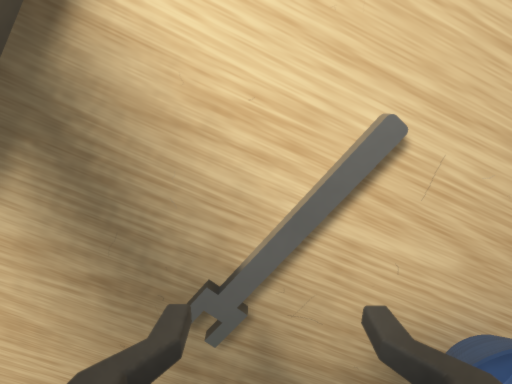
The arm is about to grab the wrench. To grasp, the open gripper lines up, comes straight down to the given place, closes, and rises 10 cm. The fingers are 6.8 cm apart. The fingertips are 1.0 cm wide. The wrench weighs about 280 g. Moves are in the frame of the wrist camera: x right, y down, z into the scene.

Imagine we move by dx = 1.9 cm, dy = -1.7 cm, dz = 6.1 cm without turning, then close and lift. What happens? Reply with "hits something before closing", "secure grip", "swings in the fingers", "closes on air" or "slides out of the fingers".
closes on air

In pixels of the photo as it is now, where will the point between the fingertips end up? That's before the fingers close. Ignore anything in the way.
(300, 243)
